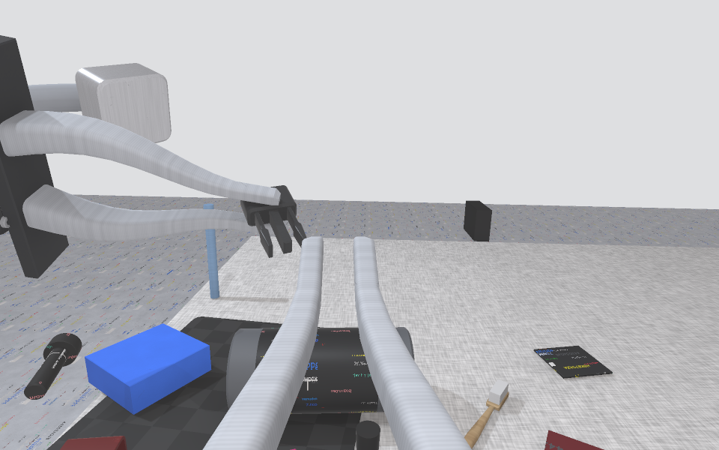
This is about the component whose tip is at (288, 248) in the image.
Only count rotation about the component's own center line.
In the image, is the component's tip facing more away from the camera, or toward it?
toward

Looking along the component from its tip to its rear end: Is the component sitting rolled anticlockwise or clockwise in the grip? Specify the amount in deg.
anticlockwise, 5°
